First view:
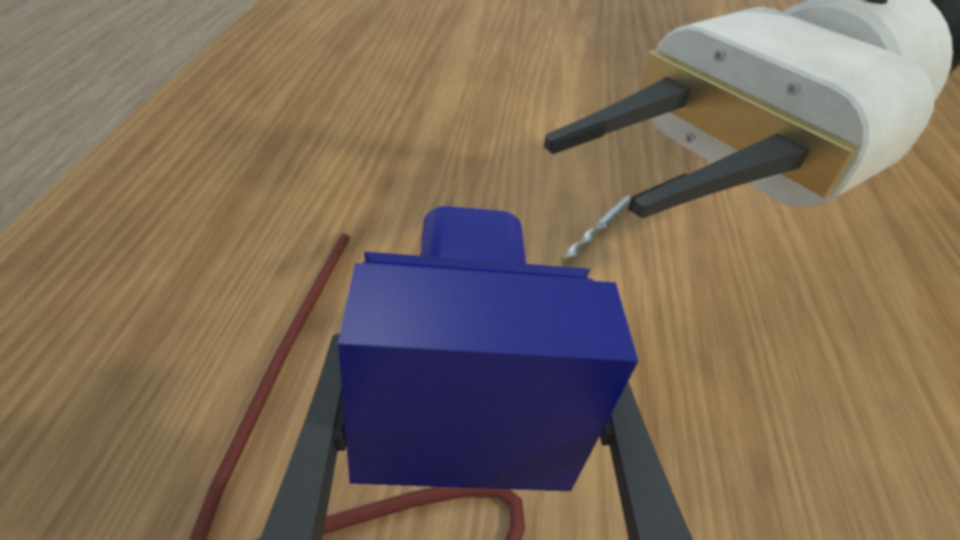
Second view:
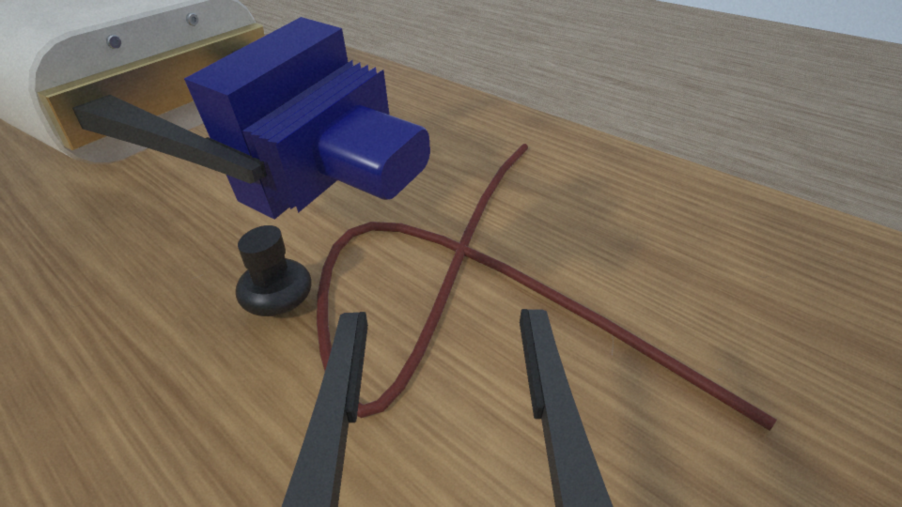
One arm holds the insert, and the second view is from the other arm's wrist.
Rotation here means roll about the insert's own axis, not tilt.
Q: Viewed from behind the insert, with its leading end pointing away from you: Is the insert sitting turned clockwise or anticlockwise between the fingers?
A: Clockwise
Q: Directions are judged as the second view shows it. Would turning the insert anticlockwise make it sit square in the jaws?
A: No
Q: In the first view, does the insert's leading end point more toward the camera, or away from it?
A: Away
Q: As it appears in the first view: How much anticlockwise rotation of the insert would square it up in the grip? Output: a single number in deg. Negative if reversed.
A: 7
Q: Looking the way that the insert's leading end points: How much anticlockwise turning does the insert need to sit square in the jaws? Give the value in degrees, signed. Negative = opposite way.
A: 7
